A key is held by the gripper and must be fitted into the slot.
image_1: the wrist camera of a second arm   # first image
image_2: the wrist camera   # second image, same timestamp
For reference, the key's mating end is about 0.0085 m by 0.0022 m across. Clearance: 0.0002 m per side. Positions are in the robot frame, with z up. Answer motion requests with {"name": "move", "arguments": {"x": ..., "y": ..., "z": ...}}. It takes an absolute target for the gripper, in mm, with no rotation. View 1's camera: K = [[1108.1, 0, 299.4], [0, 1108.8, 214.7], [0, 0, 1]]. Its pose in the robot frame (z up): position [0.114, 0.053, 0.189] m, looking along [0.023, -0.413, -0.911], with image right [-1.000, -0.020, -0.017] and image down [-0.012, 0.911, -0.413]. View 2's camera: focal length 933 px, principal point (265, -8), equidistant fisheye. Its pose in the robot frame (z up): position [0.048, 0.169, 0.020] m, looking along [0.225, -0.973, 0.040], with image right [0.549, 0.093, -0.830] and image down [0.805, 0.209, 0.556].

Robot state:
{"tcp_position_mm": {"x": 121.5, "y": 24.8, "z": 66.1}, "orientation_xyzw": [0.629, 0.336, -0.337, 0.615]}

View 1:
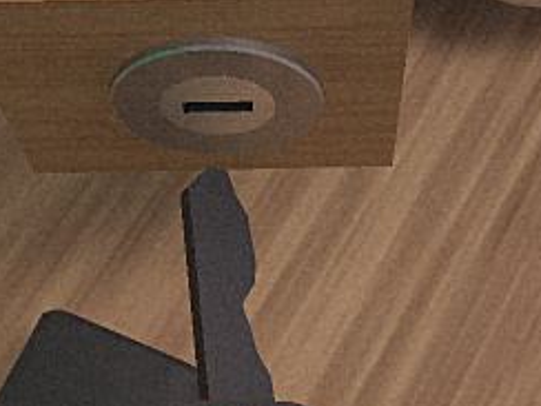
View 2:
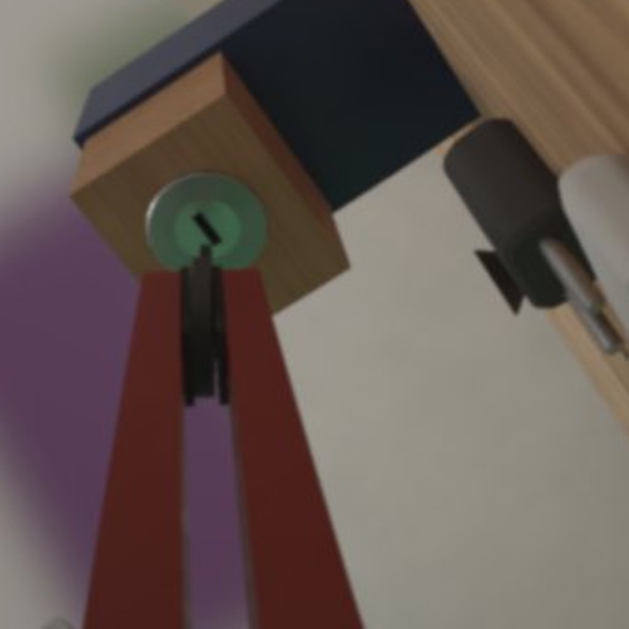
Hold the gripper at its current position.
{"name": "move", "arguments": {"x": 121.5, "y": 24.8, "z": 66.1}}
